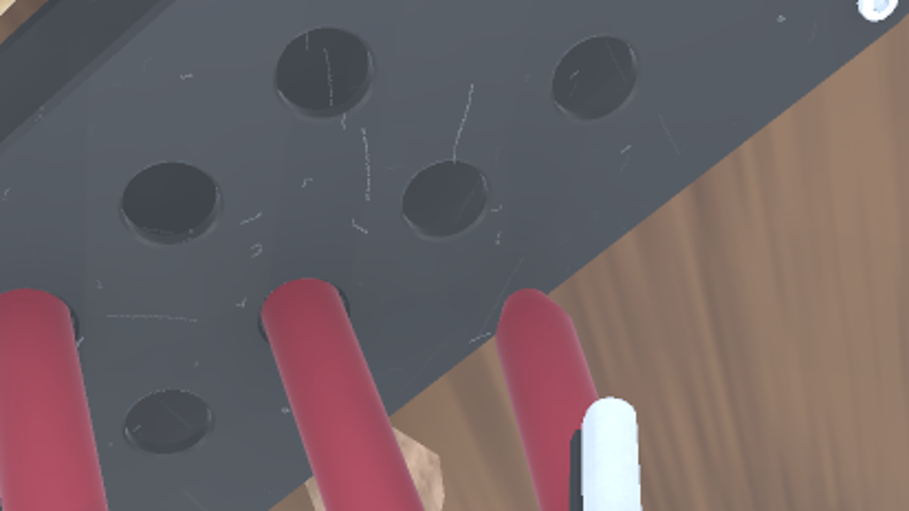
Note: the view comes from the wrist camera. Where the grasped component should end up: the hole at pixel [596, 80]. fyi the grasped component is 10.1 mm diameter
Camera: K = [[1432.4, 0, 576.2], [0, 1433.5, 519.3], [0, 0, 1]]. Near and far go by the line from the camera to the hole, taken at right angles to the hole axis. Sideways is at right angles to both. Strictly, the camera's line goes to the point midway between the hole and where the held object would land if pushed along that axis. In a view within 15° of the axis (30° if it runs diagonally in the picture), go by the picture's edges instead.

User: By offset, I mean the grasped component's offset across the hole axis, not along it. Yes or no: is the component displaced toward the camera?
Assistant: No
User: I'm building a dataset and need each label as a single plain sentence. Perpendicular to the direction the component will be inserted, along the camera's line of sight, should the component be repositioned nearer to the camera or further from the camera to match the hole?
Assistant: It should be repositioned nearer to the camera.
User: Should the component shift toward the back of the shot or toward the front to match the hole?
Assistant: Toward the front
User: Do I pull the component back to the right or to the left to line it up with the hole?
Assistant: right
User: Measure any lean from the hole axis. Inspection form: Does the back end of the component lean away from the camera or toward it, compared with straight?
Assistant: The back end leans 7° toward the camera.
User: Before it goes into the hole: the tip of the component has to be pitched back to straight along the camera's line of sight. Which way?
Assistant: Toward the lens
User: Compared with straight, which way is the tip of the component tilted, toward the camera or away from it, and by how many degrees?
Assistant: Away from the camera, 7°
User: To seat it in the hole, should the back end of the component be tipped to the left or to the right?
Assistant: right
